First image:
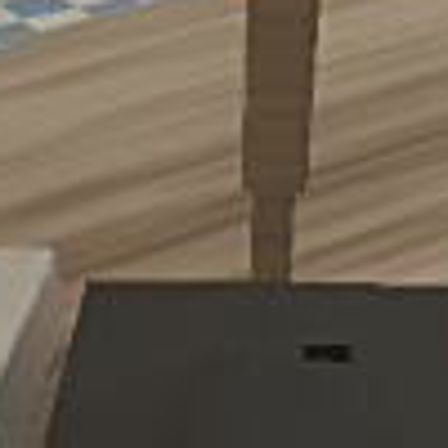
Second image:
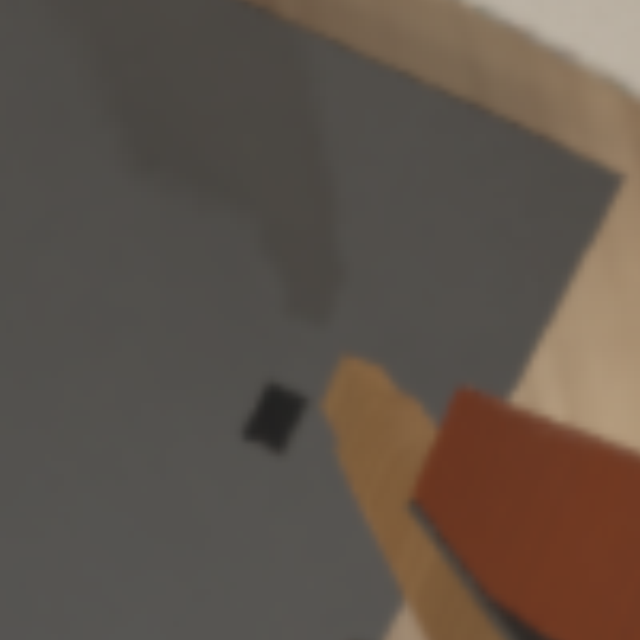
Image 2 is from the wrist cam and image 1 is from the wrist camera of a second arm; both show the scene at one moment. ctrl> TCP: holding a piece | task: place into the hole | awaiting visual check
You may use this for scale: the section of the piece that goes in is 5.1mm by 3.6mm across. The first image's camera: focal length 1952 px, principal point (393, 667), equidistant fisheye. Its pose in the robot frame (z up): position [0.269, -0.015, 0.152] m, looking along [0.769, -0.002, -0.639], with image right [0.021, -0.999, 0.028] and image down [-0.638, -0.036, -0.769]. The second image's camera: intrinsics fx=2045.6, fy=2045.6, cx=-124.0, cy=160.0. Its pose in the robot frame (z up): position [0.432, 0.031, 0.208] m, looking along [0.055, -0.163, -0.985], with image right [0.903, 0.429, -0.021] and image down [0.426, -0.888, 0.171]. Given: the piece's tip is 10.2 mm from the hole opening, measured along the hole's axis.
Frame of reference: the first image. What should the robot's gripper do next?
Tilt the piece's rear end 2 degrees left, pivoting on its tip. Turn it 4 degrees clockwise, as seen from its rear end. Move the piece 7.4 mm right and 2.0 mm towards the camera. Then guide it straight in.

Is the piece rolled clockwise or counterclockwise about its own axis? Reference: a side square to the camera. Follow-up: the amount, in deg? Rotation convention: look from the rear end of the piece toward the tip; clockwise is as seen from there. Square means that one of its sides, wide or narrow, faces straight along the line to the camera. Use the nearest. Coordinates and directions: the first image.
Hard to tell from this view: probably between 31 degrees clockwise and 21 degrees counterclockwise. I'd look again from closer, or from another side.

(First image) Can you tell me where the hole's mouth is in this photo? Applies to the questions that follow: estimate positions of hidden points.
(327, 352)

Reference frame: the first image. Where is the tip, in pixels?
(270, 275)

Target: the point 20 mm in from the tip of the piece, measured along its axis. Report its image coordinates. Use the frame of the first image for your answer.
(276, 132)

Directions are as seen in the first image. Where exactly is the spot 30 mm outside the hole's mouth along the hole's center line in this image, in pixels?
(330, 140)

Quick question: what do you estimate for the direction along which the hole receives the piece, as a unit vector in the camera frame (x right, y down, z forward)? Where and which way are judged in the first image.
[-0.03, 0.77, 0.64]

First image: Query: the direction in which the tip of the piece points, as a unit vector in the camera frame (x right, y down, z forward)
[-0.07, 0.77, 0.64]

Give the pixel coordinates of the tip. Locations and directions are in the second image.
(350, 386)

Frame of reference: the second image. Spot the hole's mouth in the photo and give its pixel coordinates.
(275, 418)

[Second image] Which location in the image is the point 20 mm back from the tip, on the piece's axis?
(398, 467)

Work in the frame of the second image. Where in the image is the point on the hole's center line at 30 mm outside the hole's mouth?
(340, 530)

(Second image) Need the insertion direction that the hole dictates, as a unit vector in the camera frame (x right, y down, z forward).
[0.02, -0.17, 0.99]

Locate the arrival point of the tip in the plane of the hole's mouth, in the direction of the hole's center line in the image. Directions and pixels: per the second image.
(327, 355)

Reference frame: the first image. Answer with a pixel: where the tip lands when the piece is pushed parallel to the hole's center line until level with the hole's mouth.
(270, 344)

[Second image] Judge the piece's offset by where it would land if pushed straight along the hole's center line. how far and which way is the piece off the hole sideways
4.6 mm right

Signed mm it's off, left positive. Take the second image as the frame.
-4.6 mm

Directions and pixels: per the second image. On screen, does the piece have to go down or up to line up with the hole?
Down
